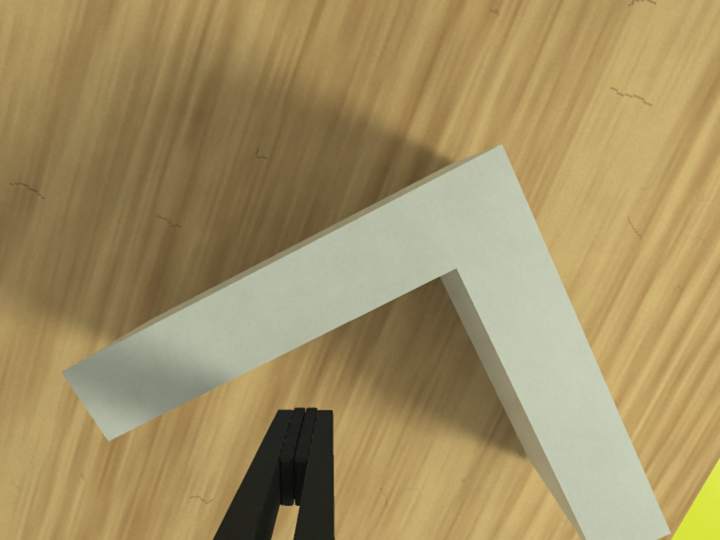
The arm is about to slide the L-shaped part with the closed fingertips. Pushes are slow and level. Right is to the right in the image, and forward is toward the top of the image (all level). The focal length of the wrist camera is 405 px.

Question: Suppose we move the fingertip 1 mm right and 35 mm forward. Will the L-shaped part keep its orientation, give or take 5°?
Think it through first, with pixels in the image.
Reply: The push goes from (306, 426) to (308, 263).
In the image, it goes mostly up.
The center of mass is at (407, 322). Projected to the push's height, it's at (414, 340).
The push's line passes left of the center of mass.
Pushing up, left of the center of mass, turns it clockwise.
Answer: No.

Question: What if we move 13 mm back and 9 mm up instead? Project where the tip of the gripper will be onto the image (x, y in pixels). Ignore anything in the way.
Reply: (300, 516)

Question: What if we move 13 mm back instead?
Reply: (307, 483)

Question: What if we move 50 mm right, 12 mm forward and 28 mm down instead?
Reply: (503, 327)

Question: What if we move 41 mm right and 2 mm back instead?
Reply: (501, 434)

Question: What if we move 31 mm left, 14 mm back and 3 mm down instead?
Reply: (171, 477)
